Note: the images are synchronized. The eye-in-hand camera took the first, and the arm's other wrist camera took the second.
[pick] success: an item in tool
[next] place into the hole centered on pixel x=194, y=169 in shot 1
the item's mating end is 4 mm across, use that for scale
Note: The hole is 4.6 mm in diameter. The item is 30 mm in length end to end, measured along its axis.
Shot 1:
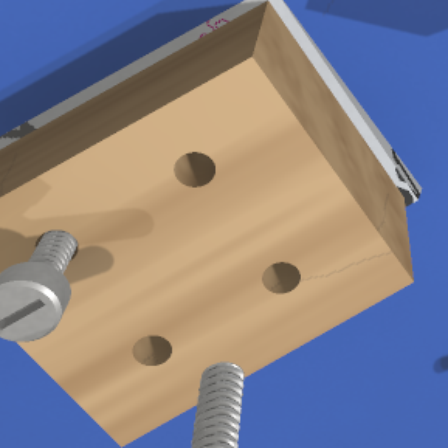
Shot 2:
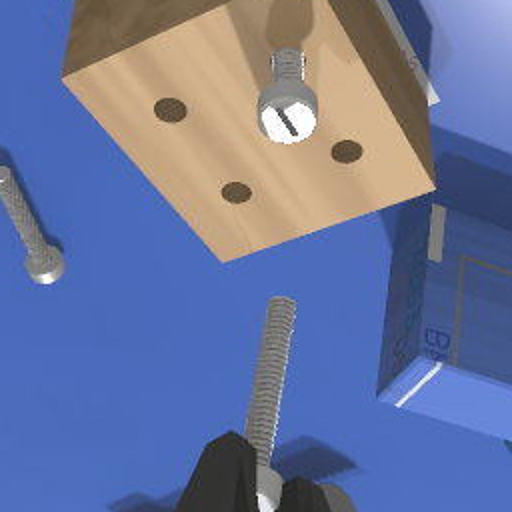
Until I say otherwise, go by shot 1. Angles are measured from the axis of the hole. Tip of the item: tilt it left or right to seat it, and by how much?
Right by 4°
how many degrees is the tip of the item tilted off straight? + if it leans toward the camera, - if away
+7°
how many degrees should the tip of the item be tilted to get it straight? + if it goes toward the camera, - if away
-7°
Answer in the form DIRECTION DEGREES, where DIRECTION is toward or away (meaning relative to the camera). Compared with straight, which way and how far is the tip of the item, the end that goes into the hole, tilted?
toward 7
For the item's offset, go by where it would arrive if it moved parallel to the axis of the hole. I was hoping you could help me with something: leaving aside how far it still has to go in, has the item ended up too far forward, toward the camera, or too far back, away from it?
back
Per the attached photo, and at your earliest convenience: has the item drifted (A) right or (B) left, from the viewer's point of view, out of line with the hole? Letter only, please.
A
